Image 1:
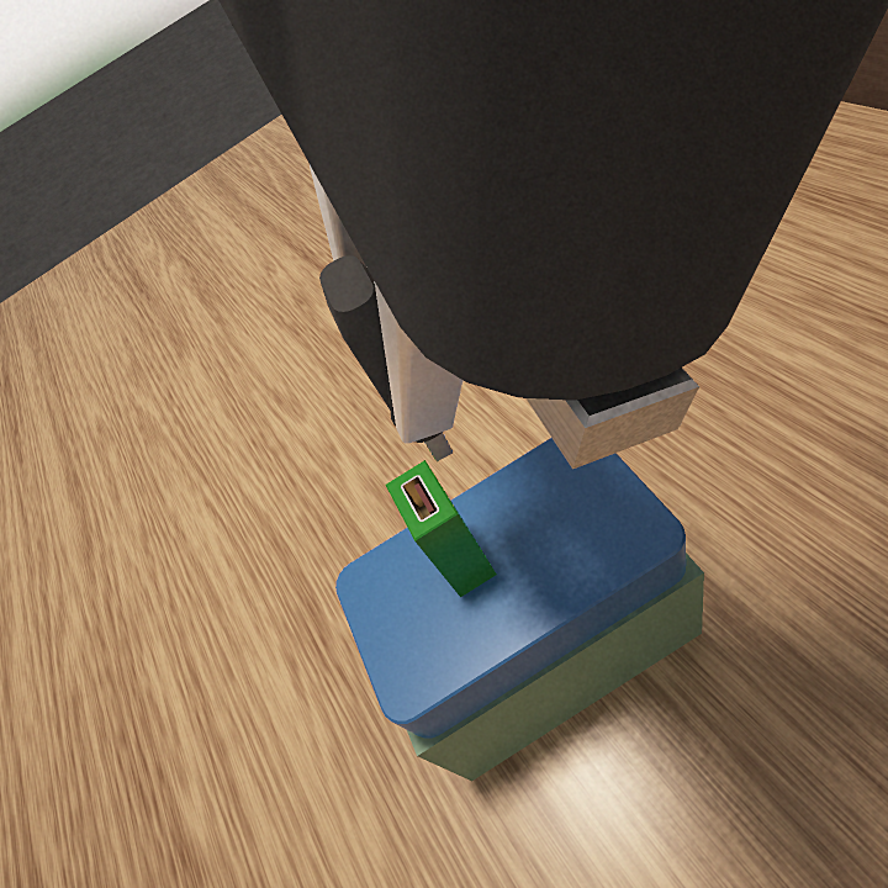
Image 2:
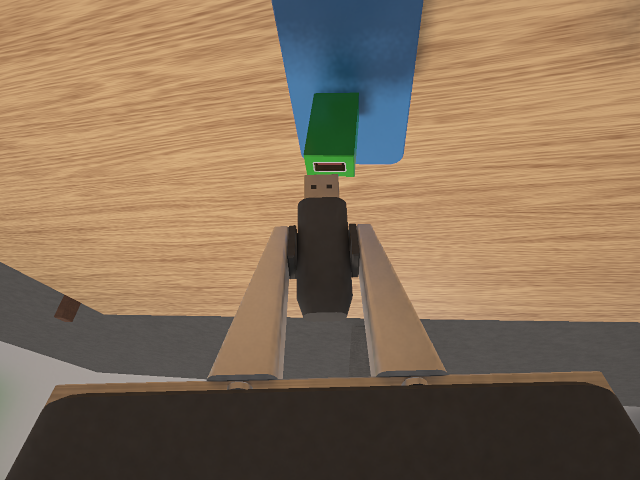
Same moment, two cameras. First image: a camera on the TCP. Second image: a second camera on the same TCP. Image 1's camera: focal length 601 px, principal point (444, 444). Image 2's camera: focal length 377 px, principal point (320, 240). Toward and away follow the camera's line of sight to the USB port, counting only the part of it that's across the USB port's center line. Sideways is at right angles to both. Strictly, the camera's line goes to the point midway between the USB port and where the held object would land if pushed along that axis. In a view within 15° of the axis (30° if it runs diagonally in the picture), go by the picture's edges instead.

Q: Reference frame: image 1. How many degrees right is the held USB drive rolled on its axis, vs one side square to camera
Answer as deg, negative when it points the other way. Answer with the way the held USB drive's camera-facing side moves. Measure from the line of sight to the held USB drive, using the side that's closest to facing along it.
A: -2
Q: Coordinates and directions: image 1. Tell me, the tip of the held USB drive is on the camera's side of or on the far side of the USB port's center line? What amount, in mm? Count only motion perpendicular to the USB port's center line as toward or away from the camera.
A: Far side, 0.5 mm
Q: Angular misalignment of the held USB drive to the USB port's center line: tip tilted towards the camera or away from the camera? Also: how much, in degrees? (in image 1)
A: Away, 7 deg
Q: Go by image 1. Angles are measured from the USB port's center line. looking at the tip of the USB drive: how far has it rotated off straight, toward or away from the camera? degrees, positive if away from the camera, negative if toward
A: +7°
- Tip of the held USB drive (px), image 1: (435, 438)
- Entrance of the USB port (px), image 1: (419, 497)
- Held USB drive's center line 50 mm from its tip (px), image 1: (349, 289)
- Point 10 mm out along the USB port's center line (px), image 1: (404, 477)
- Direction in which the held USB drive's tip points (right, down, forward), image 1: [0.26, 0.47, 0.84]
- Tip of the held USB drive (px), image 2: (321, 178)
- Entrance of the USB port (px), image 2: (329, 166)
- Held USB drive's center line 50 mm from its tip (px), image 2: (325, 312)
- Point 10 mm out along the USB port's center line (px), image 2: (327, 186)
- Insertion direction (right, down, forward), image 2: [0.10, -0.85, 0.51]
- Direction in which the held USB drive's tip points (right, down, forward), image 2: [-0.02, -0.85, 0.52]
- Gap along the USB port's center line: 15.3 mm
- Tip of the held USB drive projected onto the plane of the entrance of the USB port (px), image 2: (325, 147)
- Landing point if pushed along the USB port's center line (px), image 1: (455, 472)
